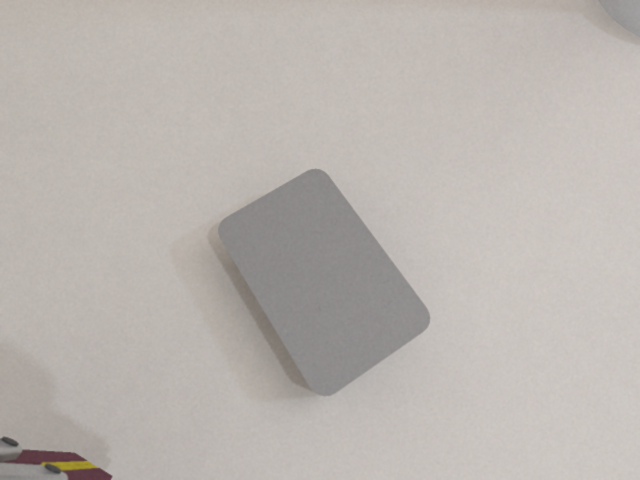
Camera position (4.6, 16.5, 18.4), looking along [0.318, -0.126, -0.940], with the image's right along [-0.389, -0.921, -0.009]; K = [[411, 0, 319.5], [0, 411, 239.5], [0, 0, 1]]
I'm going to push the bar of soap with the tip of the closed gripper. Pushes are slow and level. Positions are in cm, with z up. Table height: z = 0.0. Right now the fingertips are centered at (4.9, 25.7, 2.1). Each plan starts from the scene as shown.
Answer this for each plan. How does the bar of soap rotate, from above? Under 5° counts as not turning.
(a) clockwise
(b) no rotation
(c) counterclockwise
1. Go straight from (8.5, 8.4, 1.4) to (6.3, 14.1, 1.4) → a
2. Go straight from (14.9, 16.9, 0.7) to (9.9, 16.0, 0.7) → c
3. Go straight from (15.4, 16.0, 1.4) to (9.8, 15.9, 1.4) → c
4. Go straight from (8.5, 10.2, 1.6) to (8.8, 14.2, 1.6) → b
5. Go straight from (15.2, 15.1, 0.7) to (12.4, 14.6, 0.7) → b
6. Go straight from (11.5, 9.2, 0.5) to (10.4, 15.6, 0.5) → c
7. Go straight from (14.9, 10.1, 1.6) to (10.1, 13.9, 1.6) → c
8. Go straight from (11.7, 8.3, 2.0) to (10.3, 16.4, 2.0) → c
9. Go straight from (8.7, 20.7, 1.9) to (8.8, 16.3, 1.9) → b
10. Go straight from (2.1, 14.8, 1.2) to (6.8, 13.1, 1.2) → c
